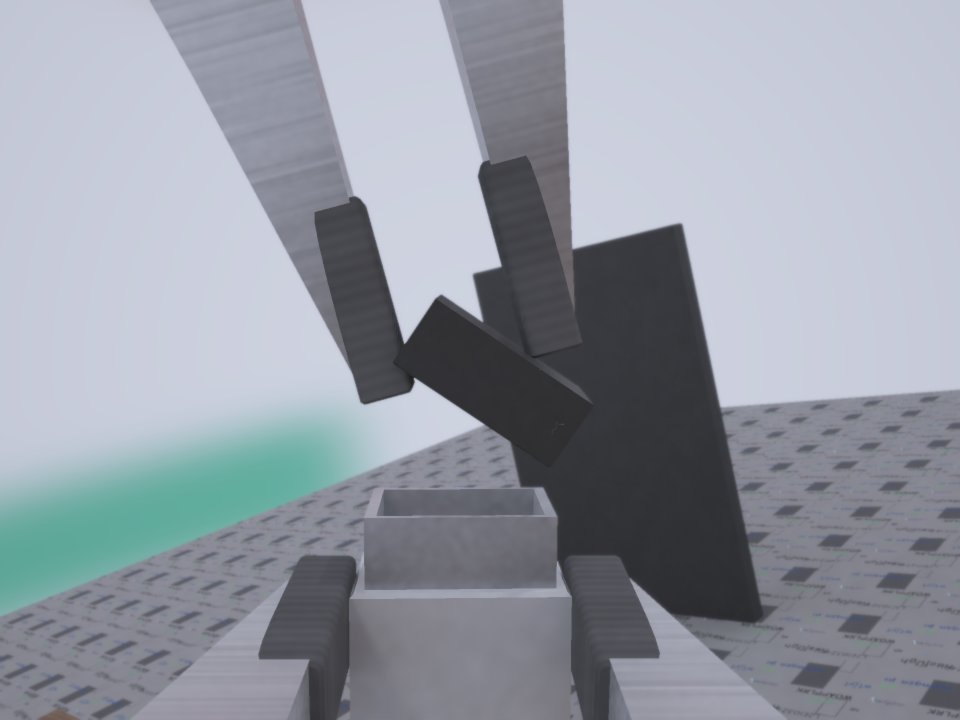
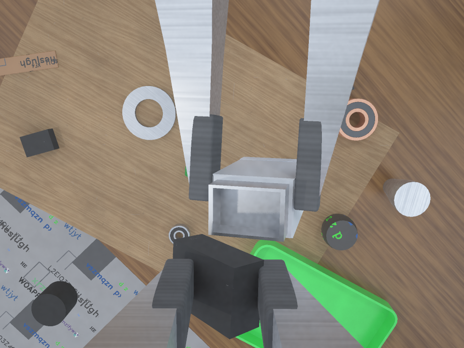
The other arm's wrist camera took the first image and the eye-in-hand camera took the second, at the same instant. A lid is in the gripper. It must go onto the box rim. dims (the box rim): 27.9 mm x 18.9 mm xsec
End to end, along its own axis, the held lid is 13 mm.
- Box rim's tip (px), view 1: [459, 501]
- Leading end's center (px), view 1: [472, 405]
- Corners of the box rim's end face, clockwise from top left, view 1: [374, 488], [542, 487], [557, 516], [363, 518]
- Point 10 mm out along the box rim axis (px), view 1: [460, 437]
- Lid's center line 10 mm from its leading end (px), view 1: [504, 358]
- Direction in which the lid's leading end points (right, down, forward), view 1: [-0.56, 0.82, 0.09]
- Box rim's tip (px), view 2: [245, 212]
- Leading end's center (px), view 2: [229, 277]
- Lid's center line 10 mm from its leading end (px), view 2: [206, 283]
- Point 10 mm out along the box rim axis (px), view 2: [239, 220]
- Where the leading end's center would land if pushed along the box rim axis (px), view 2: [238, 264]
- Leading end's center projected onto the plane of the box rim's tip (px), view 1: [471, 474]
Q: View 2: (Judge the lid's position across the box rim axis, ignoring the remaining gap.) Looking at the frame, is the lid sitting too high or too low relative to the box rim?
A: Too low
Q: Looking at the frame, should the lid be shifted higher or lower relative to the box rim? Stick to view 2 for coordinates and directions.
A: Higher
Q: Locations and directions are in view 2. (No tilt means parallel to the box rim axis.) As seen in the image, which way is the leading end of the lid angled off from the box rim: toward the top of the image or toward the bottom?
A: bottom
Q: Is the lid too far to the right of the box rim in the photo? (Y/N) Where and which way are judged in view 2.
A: N
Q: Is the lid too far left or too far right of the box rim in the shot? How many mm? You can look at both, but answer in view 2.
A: Left, 2.7 mm
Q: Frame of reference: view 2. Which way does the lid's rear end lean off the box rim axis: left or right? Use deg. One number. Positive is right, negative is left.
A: -33.6
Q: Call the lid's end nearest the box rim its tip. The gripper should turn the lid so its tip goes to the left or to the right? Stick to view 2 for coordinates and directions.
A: So the tip goes to the left.
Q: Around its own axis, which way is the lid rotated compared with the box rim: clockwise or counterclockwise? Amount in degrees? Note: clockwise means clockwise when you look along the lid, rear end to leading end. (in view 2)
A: 2.0 degrees clockwise
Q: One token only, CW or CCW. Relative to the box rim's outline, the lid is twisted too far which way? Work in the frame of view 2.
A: CW
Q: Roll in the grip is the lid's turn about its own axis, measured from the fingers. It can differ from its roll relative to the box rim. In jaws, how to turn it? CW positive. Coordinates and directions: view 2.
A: -4.2°
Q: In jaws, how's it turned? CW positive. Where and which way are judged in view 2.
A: +4.2°
